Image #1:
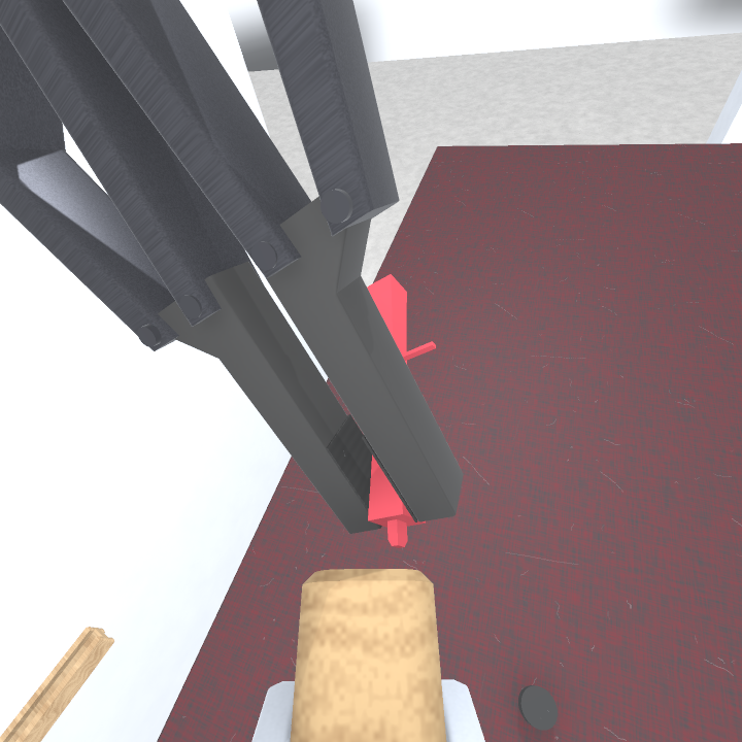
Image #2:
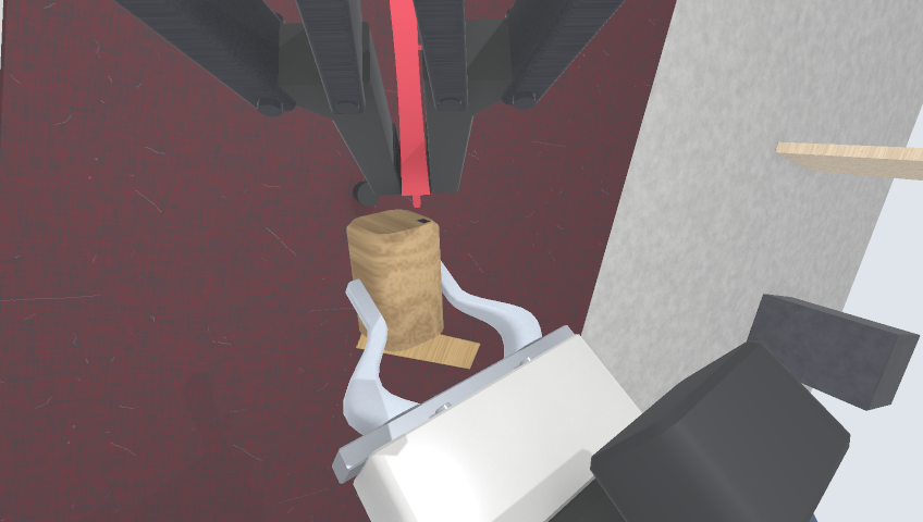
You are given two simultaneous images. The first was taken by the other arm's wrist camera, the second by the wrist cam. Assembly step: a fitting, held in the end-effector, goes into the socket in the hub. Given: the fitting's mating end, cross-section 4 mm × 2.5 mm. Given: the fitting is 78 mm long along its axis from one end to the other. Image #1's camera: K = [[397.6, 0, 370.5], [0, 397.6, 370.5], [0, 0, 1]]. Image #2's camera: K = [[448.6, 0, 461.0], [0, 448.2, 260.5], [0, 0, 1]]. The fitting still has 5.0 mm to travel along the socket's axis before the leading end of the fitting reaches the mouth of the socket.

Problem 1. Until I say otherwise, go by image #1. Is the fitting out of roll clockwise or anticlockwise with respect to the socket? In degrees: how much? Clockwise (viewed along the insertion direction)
36.2° clockwise

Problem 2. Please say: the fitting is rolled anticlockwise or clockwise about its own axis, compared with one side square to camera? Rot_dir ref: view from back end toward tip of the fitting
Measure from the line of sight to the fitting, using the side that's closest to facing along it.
Clockwise

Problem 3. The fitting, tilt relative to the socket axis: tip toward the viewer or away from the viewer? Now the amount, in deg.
0.4° toward

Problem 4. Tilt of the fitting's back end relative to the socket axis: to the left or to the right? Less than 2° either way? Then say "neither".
neither

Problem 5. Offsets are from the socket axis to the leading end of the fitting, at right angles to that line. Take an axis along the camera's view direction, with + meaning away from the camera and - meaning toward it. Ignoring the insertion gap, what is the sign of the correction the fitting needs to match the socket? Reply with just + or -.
-

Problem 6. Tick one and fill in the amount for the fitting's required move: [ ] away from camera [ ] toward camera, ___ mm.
Toward camera, 1.4 mm
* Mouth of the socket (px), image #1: (405, 571)
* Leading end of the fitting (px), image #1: (398, 546)
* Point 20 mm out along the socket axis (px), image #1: (400, 475)
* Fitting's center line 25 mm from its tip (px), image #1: (393, 439)
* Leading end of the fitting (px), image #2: (417, 206)
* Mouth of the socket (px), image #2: (423, 220)
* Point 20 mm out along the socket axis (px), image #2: (419, 161)
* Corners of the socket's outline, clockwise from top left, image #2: (415, 220), (423, 218), (431, 221), (423, 223)
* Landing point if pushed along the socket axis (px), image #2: (418, 220)
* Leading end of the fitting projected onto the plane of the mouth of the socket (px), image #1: (399, 572)

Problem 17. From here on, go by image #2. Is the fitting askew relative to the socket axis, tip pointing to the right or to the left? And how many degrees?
0.2° right
